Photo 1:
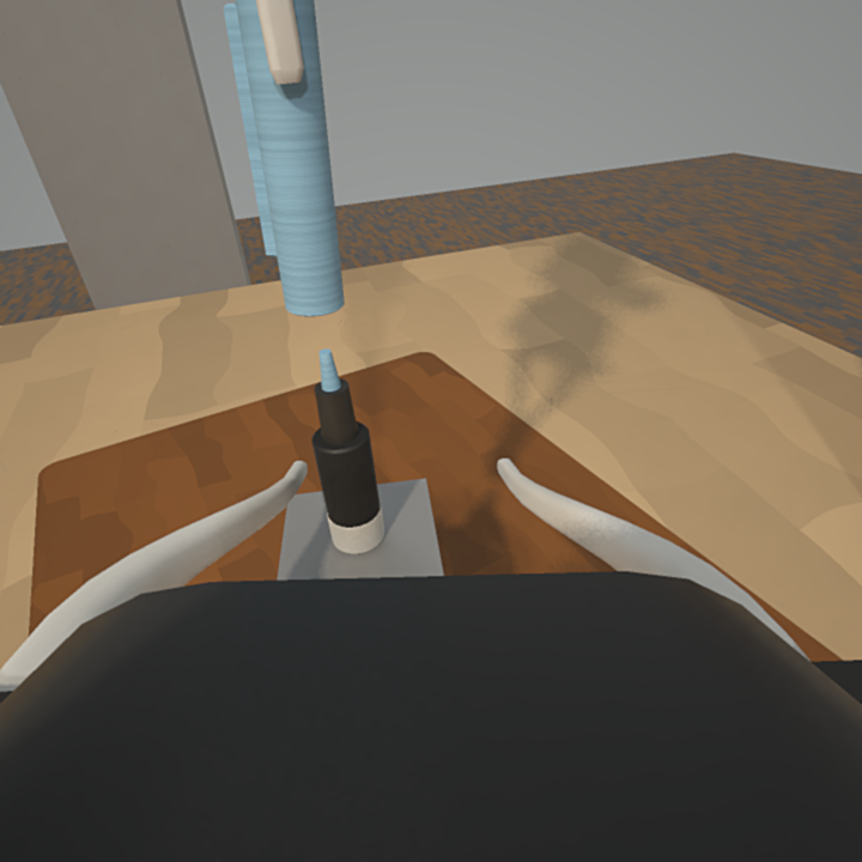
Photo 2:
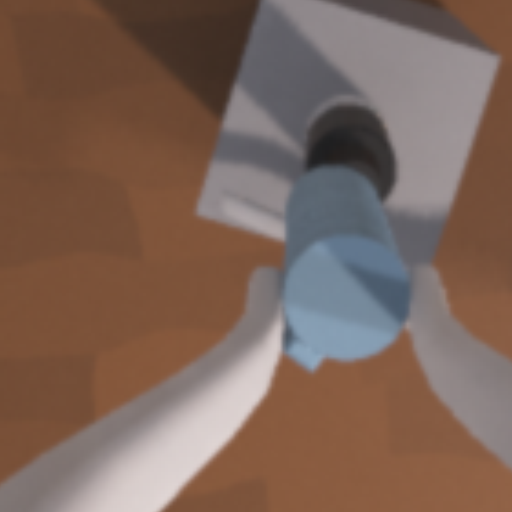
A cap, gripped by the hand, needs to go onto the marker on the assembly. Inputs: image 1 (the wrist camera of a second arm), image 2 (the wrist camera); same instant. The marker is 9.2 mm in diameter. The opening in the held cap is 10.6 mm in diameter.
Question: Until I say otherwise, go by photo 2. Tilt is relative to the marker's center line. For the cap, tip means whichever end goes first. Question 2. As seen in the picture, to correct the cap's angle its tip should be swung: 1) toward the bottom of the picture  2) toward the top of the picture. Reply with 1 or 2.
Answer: 2
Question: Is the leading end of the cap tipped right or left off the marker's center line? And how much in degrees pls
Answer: left, 0.9 degrees
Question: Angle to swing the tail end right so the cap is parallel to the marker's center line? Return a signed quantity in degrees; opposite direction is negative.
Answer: -0.9
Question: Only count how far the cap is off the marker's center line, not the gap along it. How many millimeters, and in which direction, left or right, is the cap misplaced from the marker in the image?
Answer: 3.3 mm, left
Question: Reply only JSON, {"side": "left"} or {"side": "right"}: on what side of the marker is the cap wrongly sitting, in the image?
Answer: {"side": "left"}
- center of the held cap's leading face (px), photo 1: [315, 305]
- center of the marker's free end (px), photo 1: [325, 351]
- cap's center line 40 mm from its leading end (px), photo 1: [288, 98]
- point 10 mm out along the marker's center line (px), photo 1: [317, 310]
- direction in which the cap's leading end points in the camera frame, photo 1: [0.01, 0.83, 0.56]
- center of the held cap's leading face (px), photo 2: [332, 212]
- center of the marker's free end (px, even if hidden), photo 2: [355, 200]
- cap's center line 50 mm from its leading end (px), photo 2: [345, 287]
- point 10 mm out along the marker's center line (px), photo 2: [357, 215]
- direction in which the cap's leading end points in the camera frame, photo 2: [-0.08, -0.14, 0.99]
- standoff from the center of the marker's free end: 9.9 mm
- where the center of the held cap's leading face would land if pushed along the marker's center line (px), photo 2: [331, 198]
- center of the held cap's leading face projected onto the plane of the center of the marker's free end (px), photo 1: [322, 345]
